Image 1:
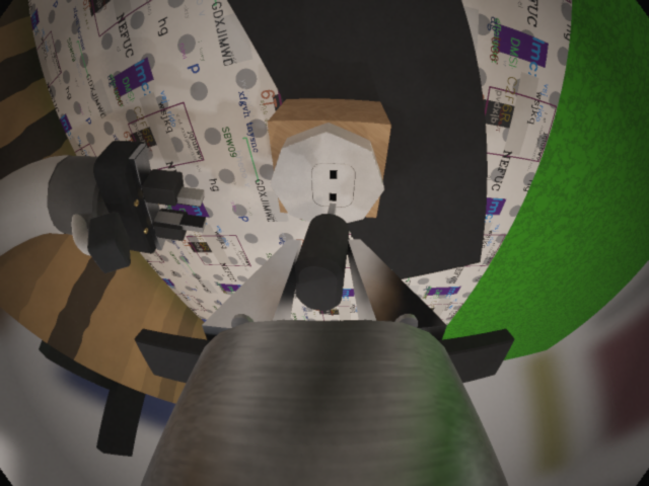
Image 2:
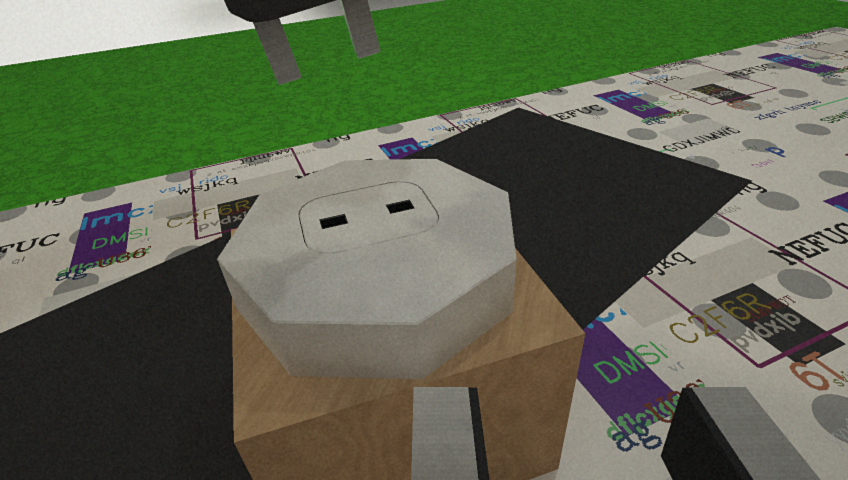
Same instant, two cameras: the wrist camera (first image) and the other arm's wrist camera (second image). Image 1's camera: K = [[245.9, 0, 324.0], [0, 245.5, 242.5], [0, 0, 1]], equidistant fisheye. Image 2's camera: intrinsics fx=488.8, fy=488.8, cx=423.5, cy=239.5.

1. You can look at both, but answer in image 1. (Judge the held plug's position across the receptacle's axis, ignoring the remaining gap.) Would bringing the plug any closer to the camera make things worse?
Yes
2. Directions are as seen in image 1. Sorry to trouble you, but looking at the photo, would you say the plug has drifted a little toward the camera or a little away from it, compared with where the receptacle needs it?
toward
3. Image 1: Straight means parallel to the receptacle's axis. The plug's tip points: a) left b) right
b
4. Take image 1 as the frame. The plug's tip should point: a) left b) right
a
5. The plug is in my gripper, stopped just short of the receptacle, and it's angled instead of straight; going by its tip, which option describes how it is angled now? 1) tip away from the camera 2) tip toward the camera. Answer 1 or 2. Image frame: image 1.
1
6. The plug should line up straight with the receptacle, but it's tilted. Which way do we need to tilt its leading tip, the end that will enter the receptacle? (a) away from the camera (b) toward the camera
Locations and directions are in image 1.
b
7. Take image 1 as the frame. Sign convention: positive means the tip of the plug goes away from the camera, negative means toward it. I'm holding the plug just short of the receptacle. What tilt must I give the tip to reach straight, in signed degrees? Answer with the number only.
-9
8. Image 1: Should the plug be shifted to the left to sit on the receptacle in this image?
Yes
